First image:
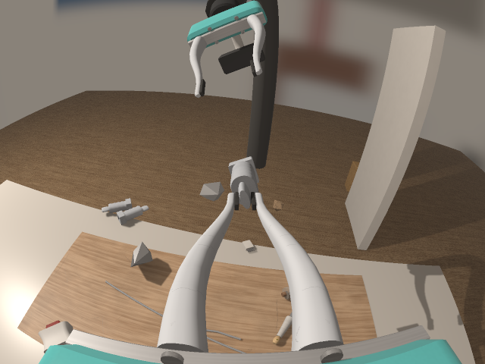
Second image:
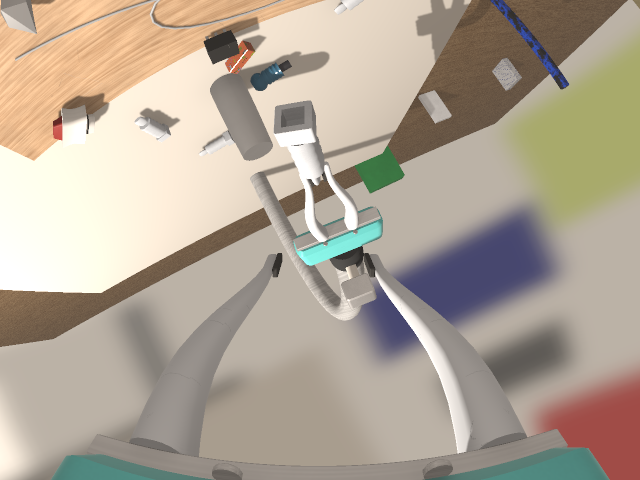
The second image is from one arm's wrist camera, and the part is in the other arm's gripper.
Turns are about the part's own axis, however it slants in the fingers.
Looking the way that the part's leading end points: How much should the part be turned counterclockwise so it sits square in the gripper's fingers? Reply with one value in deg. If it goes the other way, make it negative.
-18
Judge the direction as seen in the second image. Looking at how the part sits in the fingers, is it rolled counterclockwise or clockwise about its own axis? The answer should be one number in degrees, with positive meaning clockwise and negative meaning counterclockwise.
18
